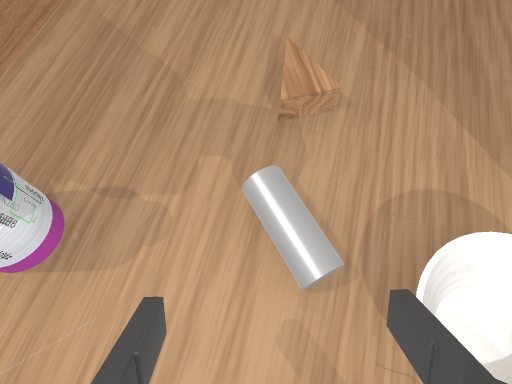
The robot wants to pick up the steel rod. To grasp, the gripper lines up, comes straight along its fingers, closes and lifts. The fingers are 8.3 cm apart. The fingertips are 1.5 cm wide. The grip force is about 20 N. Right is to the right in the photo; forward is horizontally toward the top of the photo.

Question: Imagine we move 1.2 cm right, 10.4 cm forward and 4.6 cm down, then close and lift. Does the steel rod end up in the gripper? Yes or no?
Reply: No

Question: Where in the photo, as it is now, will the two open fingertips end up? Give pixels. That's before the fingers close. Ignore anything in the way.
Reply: (221, 146) and (352, 143)

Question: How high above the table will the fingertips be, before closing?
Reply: 3.9 cm
